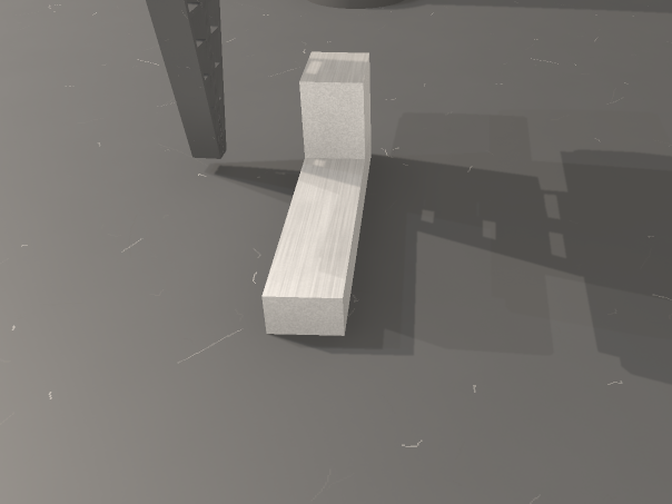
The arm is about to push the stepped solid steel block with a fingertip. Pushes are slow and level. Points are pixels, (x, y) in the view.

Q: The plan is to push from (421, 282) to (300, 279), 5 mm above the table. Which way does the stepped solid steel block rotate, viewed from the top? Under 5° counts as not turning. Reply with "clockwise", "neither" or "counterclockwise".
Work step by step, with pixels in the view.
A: In the view, it goes mostly left.
The center of mass is at (331, 169). Projected to the push's height, it's at (332, 195).
The push's line passes below the center of mass.
Pushing left, below the center of mass, turns it clockwise.
Answer: clockwise
